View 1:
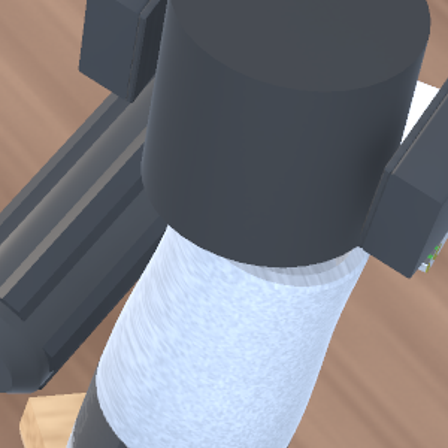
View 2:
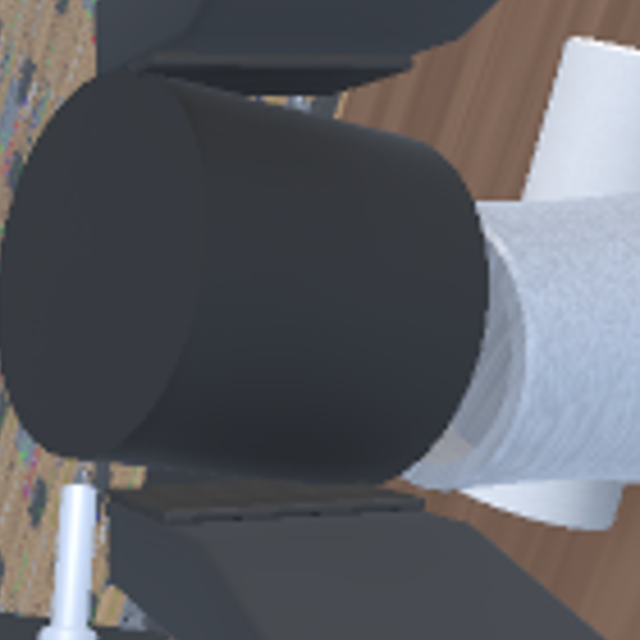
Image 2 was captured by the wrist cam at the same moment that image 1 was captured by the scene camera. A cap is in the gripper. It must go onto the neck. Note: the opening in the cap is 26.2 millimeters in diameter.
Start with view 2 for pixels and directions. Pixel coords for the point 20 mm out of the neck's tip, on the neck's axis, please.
(240,354)

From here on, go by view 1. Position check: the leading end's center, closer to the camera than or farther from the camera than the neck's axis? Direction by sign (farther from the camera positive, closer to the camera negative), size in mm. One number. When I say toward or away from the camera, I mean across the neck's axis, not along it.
-2

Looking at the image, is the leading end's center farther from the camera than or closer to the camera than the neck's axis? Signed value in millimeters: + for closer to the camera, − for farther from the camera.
2

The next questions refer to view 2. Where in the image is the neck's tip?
(428,346)

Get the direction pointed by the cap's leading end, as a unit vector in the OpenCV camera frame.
[0.81, 0.13, 0.57]

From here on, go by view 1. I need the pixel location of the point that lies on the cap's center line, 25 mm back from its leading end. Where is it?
(296,23)

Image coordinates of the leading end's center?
(262,182)

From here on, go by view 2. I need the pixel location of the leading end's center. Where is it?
(366,311)

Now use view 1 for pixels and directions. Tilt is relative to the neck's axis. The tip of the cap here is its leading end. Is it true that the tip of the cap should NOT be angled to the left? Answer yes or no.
no

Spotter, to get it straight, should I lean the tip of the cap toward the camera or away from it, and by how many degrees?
Away from the camera, 2.1°

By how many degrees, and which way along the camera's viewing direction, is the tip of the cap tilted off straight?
2.1° toward the camera

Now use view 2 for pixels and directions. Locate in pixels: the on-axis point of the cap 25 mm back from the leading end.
(123,268)

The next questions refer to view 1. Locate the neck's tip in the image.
(280,211)

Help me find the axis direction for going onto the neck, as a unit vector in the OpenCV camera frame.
[-0.26, 0.54, 0.80]

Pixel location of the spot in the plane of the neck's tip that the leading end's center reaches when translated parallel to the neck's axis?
(251,208)

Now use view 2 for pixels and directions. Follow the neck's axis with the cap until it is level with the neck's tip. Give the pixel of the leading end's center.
(410,309)

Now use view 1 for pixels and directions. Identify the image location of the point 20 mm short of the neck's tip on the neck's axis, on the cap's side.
(329,103)

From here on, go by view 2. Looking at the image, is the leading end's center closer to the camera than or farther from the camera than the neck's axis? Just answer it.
farther

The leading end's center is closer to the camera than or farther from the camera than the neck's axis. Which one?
farther

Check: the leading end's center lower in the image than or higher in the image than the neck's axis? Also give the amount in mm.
higher, 3 mm
